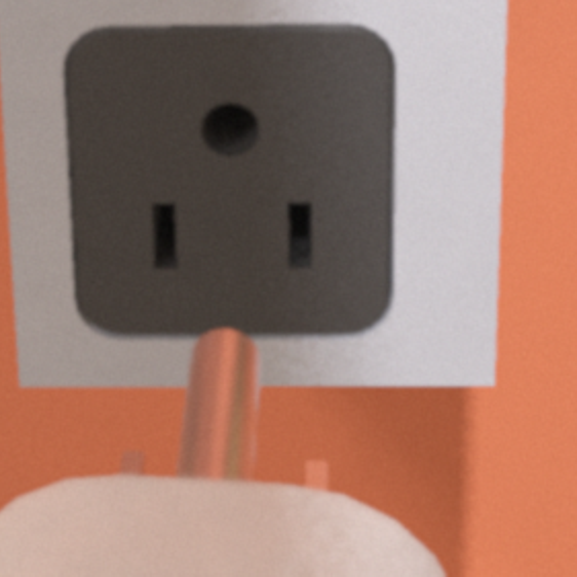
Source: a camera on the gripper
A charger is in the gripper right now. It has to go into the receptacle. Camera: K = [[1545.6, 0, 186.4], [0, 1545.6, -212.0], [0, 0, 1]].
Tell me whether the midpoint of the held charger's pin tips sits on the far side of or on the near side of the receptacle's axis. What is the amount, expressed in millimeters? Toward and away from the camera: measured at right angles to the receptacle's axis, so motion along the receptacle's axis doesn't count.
3 mm to the near side

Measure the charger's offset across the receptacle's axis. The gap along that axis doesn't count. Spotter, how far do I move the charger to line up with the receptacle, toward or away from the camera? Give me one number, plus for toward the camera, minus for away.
-3 mm

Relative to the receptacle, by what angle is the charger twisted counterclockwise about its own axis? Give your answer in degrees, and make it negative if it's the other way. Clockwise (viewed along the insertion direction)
-1.4

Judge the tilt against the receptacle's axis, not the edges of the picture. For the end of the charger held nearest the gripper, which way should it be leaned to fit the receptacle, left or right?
right

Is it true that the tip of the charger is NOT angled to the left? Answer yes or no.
yes

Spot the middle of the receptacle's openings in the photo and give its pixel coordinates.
(231, 186)

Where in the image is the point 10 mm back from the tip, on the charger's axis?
(216, 534)

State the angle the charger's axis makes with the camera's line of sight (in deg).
38.4

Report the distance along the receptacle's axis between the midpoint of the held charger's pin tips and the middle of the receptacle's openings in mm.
37 mm

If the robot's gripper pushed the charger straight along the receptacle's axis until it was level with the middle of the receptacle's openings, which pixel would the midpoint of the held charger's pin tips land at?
(227, 159)
